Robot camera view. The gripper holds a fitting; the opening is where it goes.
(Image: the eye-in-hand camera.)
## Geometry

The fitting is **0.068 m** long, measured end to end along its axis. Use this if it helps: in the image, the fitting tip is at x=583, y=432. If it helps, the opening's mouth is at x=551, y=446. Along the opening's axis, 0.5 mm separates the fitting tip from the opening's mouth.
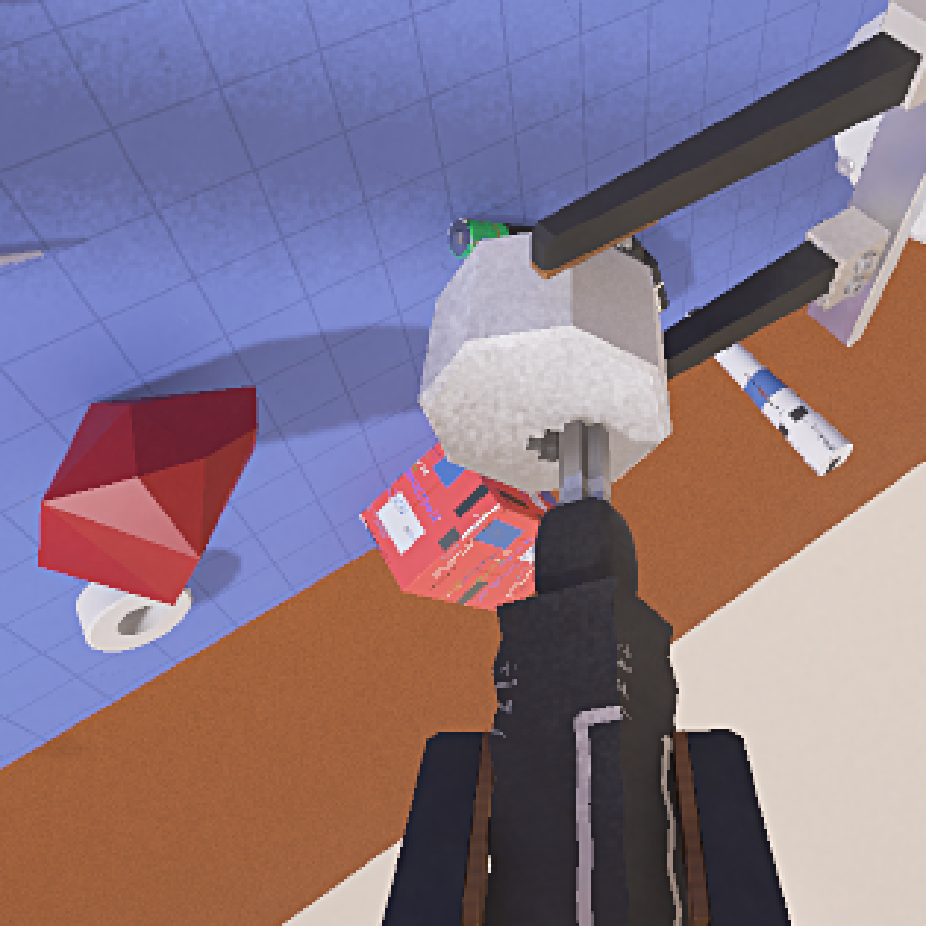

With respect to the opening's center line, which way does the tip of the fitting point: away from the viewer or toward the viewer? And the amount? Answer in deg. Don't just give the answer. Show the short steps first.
Tip at x=583, y=432
50 mm back along its center line: x=589, y=779
If it were straight, that would be at x=583, y=766
The difference has a component of 15.6 px away from the viewer
At about 3.2 px/mm, that's 15.6 / 3.2 = 4.9 mm
Its tail end leans asin(4.9 / 50) = 6° that way, so its tip points toward the viewer
=> Toward, 6 degrees

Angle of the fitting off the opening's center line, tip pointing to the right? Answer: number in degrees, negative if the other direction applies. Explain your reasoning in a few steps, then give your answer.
Tip at x=583, y=432
50 mm back along its center line: x=589, y=779
If it were straight, that would be at x=583, y=766
The difference has a component of 7.3 px to the right
At about 8.42 px/mm, that's 7.3 / 8.42 = 0.9 mm
Its tail end leans asin(0.9 / 50) = 1° that way, so its tip points to the left
=> -1

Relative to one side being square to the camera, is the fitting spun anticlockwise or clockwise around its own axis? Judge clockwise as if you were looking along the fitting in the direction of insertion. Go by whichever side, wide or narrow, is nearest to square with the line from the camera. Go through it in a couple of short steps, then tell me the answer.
Across its tip, its midline runs from x=562, y=439 to x=604, y=426
Square to the camera, that would run from x=559, y=433 to x=606, y=432
So it's rolled about 27° anticlockwise
=> Anticlockwise

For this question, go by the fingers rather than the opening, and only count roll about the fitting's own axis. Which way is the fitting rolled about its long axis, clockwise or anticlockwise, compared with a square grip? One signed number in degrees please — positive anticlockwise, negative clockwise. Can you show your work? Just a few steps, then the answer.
Across its tip, its midline runs from x=562, y=439 to x=604, y=426
Square in the fingers, that would run from x=559, y=433 to x=606, y=432
So it's rolled about 27° anticlockwise
=> 27

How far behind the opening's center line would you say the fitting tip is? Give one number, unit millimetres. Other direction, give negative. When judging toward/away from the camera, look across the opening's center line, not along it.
-4.1

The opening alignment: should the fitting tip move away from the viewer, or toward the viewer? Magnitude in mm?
Away, 4.1 mm

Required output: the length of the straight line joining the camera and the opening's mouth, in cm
14.5 cm

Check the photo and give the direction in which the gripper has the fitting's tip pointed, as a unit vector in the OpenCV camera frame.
[-0.02, -0.75, 0.66]

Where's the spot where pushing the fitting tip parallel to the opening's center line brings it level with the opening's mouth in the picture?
x=583, y=430
